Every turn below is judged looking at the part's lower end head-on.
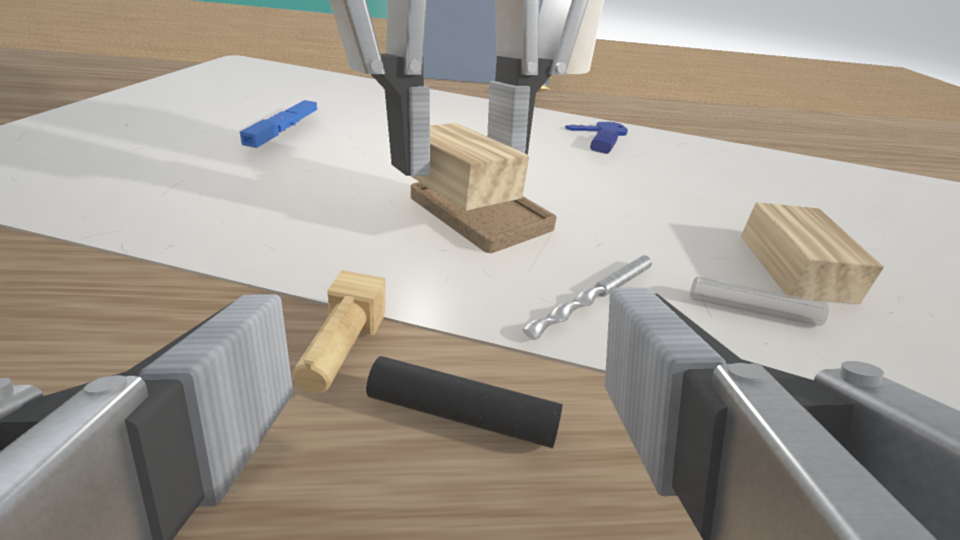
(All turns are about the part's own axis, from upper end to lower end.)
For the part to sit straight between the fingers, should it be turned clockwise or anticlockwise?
anticlockwise
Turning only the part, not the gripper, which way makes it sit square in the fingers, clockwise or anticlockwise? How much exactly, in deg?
13° anticlockwise
